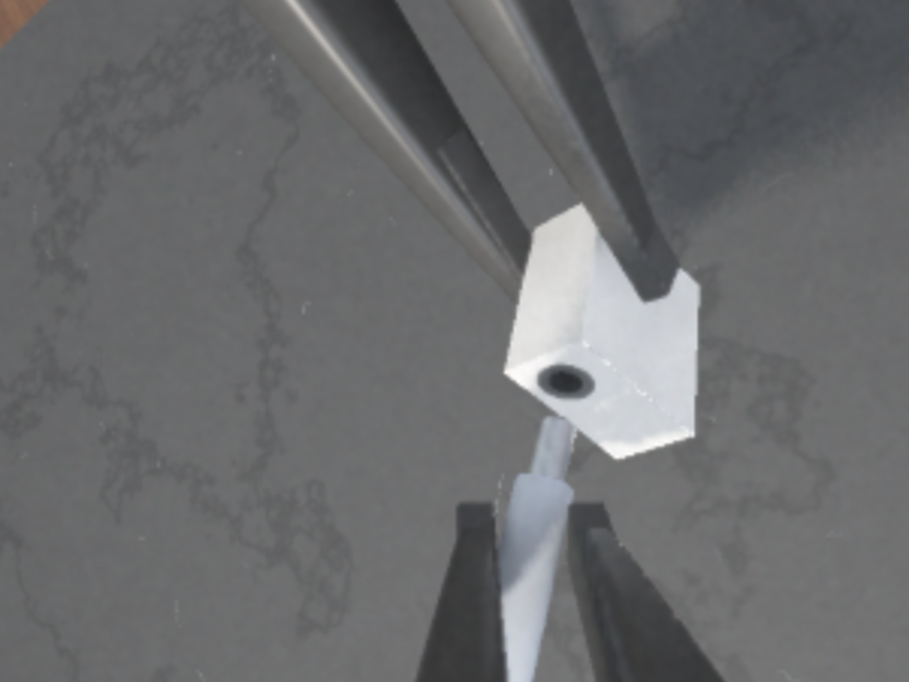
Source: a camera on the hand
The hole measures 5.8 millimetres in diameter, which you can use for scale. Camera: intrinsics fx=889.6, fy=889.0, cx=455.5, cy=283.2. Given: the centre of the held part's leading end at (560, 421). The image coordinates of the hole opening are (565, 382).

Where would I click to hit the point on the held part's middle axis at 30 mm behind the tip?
(514, 611)

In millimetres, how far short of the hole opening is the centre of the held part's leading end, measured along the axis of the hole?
6.3 mm

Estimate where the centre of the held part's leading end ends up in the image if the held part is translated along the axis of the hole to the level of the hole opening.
(565, 388)

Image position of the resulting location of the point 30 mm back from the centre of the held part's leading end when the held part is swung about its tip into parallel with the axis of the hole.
(532, 605)

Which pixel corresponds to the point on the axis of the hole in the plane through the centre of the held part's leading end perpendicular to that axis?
(560, 415)

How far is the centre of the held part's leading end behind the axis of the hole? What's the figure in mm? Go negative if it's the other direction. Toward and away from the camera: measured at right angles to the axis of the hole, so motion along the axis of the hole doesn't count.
1.7

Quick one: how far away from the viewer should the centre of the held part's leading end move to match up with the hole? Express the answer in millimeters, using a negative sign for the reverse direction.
-1.7

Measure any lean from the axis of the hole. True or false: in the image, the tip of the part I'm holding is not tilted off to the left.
True

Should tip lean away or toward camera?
away

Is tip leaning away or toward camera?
toward
